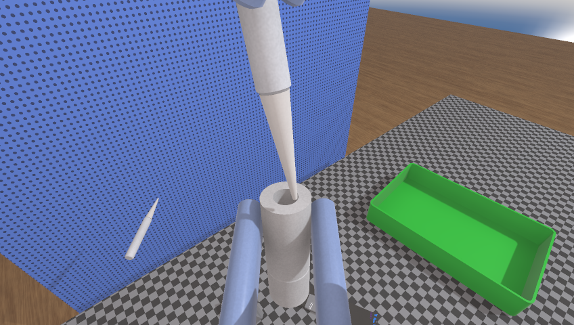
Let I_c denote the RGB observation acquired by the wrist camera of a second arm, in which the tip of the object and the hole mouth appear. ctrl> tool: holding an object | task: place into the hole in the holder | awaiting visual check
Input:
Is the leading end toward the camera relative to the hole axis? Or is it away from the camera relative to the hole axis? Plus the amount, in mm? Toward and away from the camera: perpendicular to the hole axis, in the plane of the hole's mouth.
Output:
10.1 mm toward
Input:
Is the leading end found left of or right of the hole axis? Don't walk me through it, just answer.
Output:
Right
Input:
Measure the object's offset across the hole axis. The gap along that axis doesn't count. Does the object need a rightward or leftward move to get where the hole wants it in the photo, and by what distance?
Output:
Leftward, 3.9 mm
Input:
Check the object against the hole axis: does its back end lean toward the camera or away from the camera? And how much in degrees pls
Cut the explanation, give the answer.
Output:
3° away
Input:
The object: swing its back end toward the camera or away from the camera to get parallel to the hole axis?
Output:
Toward
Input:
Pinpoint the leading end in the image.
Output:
[295, 198]
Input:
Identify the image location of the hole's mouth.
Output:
[285, 196]
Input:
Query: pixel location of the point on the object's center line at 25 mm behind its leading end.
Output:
[283, 140]
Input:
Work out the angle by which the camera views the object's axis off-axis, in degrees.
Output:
54
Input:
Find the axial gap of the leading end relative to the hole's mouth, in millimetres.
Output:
7.1
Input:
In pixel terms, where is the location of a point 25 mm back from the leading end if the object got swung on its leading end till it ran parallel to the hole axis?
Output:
[294, 141]
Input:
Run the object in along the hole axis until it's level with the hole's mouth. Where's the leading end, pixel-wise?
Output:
[295, 211]
